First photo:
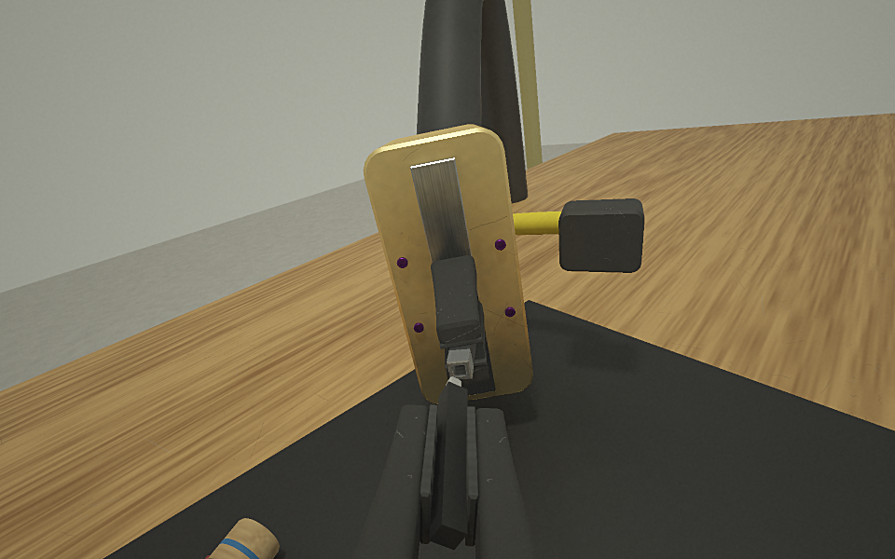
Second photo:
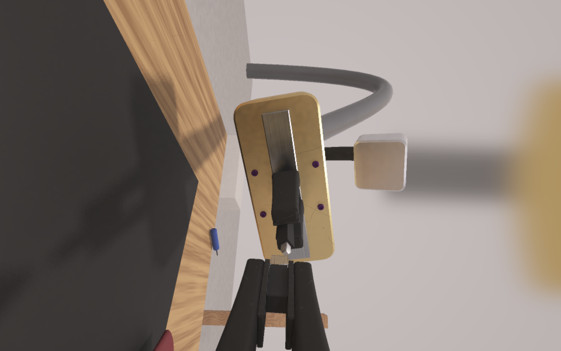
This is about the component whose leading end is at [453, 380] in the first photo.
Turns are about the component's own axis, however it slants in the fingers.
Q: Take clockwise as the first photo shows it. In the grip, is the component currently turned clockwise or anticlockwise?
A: clockwise
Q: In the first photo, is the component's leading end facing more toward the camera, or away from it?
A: away
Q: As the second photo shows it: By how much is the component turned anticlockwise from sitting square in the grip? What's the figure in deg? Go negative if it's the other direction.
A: +26
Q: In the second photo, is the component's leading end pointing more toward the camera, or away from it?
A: toward
